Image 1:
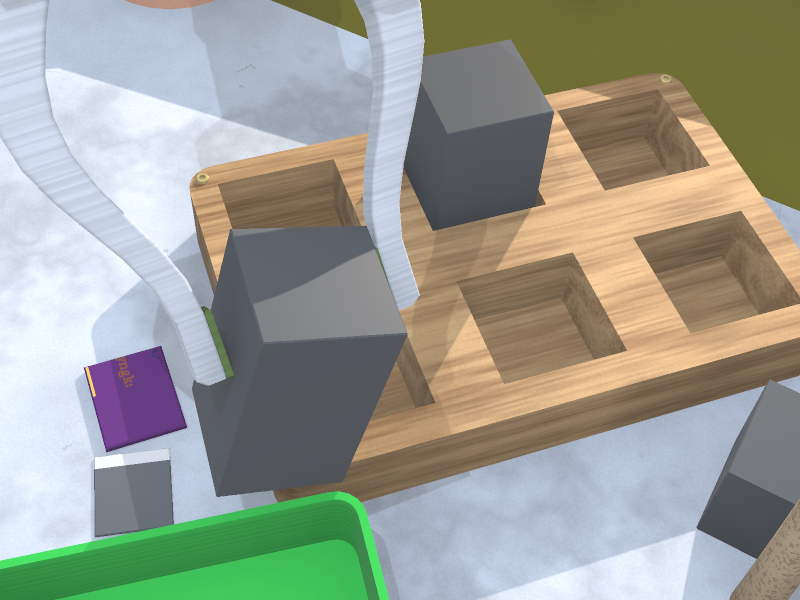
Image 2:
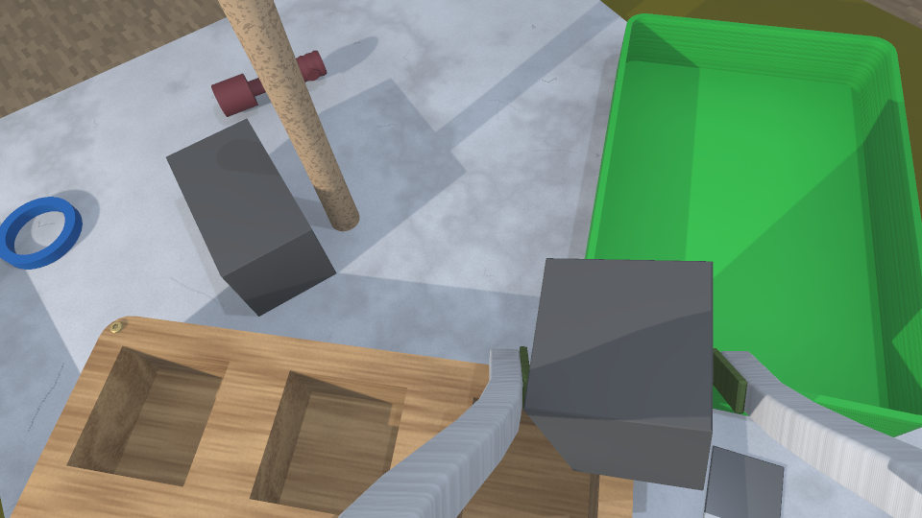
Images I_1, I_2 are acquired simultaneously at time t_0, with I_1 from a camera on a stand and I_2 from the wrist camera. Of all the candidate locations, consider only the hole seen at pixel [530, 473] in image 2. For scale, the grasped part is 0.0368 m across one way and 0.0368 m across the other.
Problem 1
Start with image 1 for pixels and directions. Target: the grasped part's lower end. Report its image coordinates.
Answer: [266, 435]
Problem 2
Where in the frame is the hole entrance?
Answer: [348, 364]
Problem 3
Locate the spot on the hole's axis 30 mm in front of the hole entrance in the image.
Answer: [349, 307]
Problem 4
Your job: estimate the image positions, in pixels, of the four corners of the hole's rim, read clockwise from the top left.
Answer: [265, 328], [391, 297], [435, 402], [301, 439]
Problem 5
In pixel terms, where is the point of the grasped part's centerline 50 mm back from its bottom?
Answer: [302, 326]
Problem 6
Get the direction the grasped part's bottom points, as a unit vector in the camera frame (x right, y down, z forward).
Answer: [-0.27, 0.65, 0.71]
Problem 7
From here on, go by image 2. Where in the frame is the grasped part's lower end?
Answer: [639, 418]
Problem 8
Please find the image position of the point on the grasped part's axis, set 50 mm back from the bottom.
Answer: [626, 363]
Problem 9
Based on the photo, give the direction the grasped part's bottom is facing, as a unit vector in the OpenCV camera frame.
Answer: [0.32, 0.49, 0.81]
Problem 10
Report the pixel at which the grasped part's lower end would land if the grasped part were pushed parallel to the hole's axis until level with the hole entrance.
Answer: [635, 423]
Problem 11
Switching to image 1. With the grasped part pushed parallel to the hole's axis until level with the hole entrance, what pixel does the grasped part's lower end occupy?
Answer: [267, 446]
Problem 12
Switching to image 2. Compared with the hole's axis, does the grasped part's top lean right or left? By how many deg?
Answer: Left, 14 deg
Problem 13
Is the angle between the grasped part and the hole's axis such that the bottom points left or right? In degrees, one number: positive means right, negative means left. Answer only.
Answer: 14
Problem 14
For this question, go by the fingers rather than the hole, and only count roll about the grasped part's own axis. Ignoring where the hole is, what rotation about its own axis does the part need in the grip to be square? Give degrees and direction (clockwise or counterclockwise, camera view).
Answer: 10° counterclockwise
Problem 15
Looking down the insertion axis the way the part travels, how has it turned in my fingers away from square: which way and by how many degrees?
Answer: Clockwise, 10 degrees
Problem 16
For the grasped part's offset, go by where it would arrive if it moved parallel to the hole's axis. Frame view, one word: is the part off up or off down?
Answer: up
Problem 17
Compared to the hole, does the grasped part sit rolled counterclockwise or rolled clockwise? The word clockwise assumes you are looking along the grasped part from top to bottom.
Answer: Clockwise
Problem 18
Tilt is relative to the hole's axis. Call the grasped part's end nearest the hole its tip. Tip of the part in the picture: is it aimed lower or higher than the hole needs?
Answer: lower
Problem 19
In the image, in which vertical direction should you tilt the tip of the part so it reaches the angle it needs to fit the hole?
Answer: Up
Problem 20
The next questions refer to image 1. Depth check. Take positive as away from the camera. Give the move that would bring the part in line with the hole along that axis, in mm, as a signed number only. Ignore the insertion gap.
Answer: +27.3
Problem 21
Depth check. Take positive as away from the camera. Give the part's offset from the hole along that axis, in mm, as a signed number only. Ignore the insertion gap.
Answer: -27.3
